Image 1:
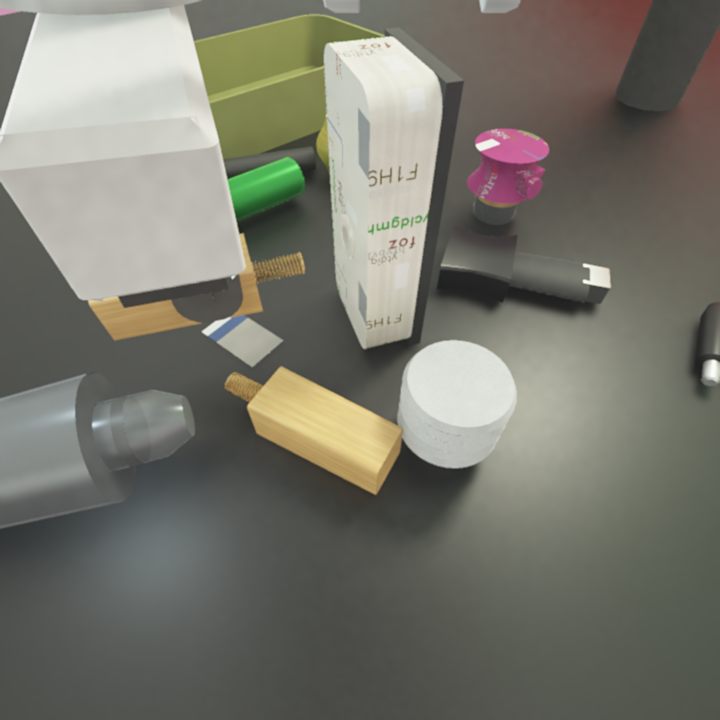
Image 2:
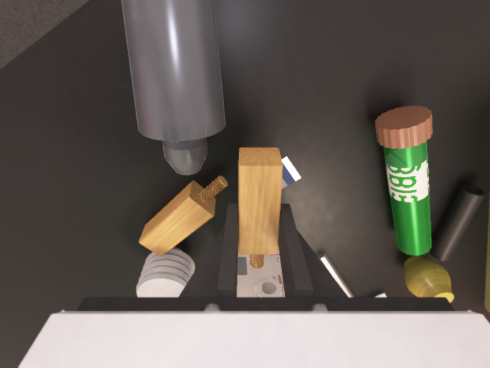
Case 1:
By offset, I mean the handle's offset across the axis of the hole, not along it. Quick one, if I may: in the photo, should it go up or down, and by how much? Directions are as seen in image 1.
Up, 6.1 mm
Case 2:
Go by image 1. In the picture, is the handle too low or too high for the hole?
It's too low in the picture.
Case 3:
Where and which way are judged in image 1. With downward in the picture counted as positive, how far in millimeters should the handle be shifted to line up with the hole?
-6.1 mm
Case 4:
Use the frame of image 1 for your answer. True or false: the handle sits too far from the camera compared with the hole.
False
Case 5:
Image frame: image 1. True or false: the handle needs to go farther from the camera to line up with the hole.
True
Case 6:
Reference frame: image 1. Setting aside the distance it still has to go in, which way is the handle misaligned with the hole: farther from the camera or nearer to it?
Nearer
